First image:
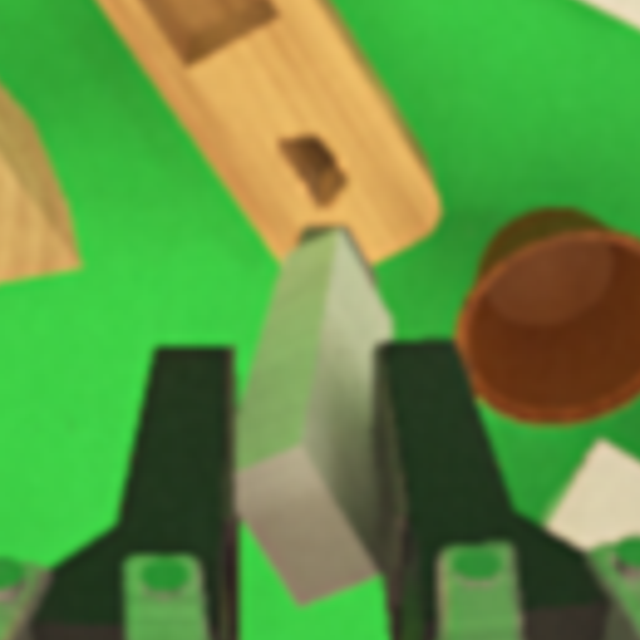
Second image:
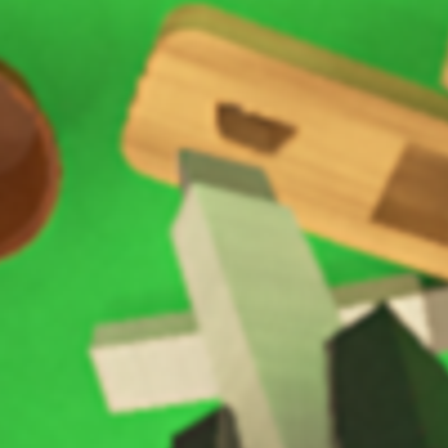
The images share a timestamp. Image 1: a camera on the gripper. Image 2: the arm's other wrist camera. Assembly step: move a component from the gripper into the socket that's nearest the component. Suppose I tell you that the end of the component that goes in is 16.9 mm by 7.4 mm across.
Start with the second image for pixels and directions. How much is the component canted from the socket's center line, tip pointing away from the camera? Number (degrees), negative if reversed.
-5
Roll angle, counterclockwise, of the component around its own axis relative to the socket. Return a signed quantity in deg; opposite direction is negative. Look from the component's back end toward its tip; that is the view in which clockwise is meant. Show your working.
Across its tip, its midline runs from (173, 163) to (254, 183)
Matched to the socket, that would run from (173, 163) to (255, 182)
So it's rolled about 1° clockwise
Answer: -1
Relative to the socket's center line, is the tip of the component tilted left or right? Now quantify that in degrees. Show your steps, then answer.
Tip at (214, 173)
50 mm back along its center line: (283, 359)
If it were straight, that would be at (199, 335)
The difference has a component of 85.7 px right
At about 7.21 px/mm, that's 85.7 / 7.21 = 11.9 mm
Its back end leans asin(11.9 / 50) = 14° that way, so its tip points left
Answer: left, 14°
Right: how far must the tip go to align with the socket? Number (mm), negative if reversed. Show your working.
Tip at (214, 173), socket at (251, 132)
Gap along the axis ≈ 21.9 mm
Pushed straight in, it lands at (219, 121)
Its miss has a component of 32.1 px left
Scale that way ≈ 5.19 px/mm
Offset = 32.1 / 5.19 = 6.2 mm
Answer: 6.2
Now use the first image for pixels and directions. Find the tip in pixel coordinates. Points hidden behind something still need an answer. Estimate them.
(343, 258)
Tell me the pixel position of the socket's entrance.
(316, 169)
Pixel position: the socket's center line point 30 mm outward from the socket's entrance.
(326, 257)
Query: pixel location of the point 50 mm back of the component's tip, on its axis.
(324, 381)
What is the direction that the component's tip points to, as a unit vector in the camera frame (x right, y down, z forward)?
[0.12, -0.13, 0.98]
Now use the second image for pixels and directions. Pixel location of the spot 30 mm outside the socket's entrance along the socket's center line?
(248, 206)
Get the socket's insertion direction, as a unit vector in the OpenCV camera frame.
[0.00, -0.35, 0.94]
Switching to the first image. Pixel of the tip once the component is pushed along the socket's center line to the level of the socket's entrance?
(335, 195)
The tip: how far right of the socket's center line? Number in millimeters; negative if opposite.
2.8
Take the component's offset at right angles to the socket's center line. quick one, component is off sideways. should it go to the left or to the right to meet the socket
to the left
